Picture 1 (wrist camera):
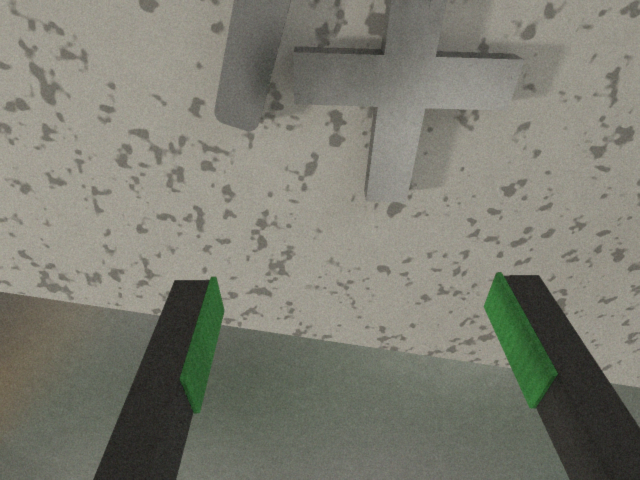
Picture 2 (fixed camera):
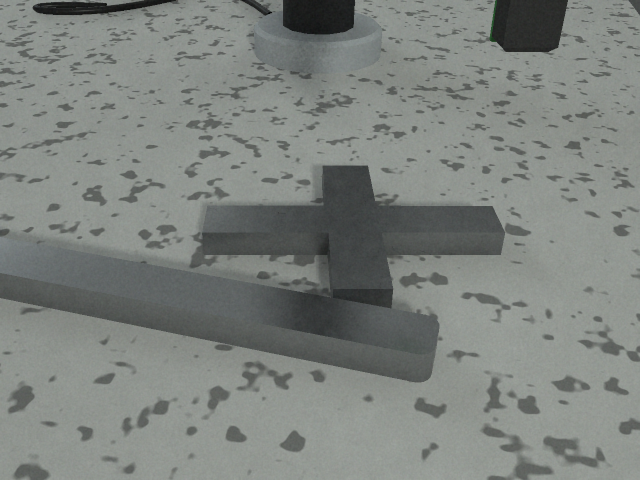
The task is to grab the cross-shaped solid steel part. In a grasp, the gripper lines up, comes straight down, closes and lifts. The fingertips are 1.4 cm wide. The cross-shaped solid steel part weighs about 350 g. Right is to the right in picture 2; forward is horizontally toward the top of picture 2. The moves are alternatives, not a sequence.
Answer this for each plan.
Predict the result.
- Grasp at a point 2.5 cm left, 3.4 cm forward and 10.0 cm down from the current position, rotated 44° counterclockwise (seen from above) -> It's held firmly, and lifts cleanly.
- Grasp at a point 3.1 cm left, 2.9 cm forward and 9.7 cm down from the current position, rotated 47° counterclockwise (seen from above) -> It's held firmly, and lifts cleanly.
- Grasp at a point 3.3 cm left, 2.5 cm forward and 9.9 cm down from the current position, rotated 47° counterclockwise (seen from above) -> It's held firmly, and lifts cleanly.
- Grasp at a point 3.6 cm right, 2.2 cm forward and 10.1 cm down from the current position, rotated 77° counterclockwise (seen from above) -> A finger hits the cross-shaped solid steel part on the way in.
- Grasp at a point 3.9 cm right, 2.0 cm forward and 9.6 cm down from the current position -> The fingers miss it, and close on air.
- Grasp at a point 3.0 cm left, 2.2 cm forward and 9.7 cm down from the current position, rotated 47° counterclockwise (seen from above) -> It's held firmly, and lifts cleanly.
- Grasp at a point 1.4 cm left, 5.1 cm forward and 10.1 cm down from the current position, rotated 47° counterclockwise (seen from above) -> A finger hits the cross-shaped solid steel part on the way in.
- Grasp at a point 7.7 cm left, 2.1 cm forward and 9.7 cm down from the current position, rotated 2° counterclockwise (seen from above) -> A finger hits the wrench on the way in.
